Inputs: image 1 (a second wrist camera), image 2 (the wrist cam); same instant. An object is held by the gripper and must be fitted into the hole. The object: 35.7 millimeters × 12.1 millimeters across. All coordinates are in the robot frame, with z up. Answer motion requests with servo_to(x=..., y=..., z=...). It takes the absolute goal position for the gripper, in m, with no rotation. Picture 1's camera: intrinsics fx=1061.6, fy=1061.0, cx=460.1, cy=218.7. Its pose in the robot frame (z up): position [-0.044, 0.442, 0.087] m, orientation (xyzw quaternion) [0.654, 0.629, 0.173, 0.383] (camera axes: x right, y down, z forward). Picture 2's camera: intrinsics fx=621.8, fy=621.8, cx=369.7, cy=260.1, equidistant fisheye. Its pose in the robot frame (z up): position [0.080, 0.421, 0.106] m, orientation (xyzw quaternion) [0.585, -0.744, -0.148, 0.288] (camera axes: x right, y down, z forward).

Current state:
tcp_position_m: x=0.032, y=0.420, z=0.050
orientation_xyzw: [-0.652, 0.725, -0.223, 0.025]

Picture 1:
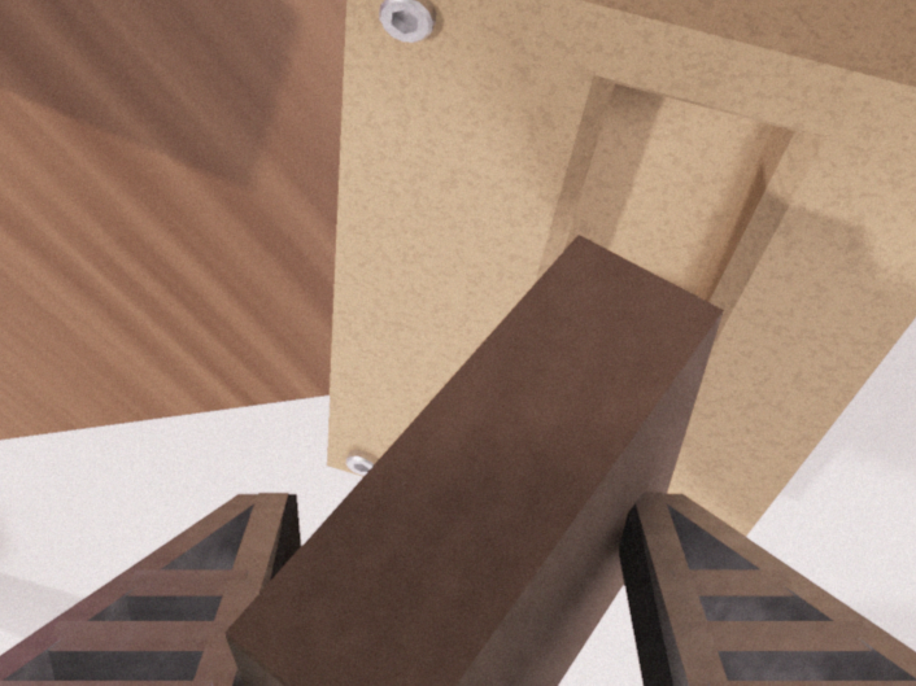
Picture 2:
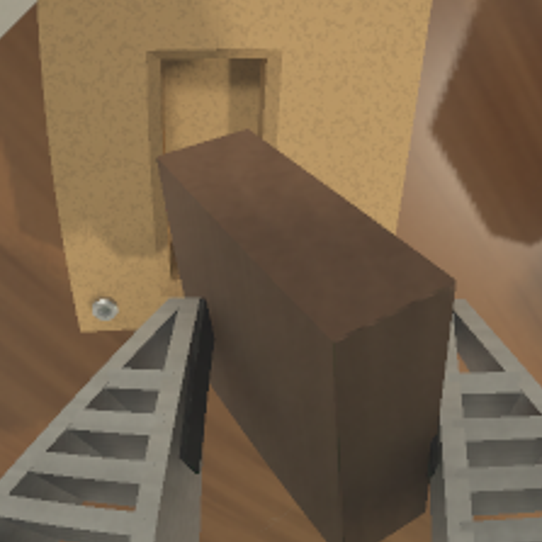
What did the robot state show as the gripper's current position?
x=0.032, y=0.420, z=0.050
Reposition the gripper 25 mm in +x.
servo_to(x=0.057, y=0.420, z=0.050)
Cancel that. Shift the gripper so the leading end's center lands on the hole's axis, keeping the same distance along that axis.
servo_to(x=0.035, y=0.419, z=0.050)
